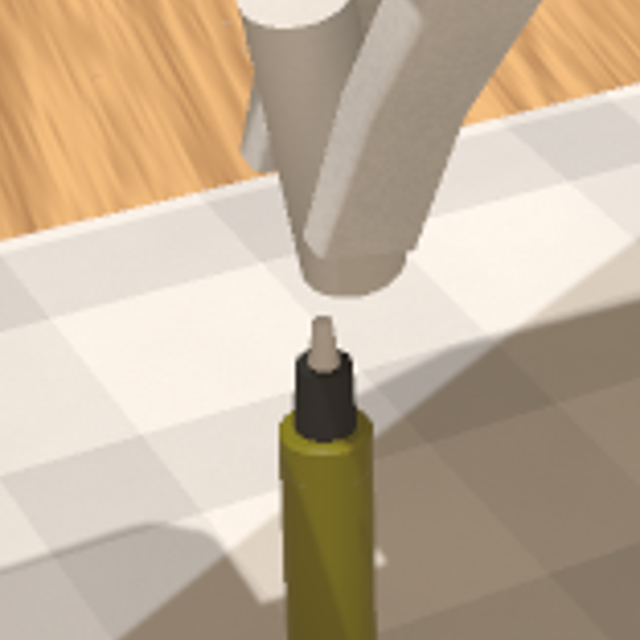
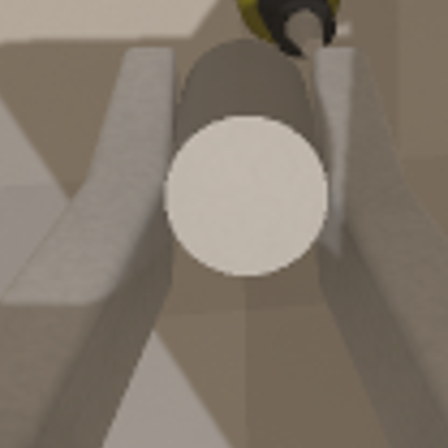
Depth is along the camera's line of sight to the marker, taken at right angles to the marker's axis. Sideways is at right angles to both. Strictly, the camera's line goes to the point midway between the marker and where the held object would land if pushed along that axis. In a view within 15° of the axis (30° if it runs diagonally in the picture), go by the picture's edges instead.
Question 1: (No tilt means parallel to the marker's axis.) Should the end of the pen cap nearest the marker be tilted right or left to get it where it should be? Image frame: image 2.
left
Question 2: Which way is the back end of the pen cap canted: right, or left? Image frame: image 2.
It's canted left.
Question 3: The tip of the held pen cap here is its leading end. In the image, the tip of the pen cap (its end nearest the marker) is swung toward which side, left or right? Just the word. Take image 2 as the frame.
right
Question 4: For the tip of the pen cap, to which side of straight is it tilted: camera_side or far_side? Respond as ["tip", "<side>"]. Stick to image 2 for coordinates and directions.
["tip", "far_side"]
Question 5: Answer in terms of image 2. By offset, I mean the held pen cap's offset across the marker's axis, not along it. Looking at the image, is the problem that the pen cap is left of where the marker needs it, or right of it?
It's left of it.
